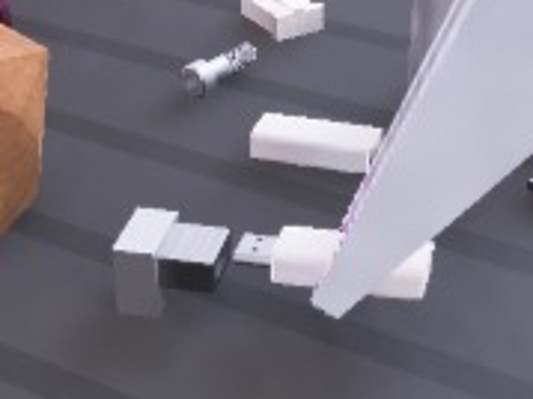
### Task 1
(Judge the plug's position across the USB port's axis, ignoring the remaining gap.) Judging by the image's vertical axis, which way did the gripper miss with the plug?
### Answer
Up
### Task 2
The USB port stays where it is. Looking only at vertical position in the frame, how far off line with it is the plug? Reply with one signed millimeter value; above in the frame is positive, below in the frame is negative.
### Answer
+2.6 mm
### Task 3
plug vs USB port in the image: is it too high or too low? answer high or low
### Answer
high
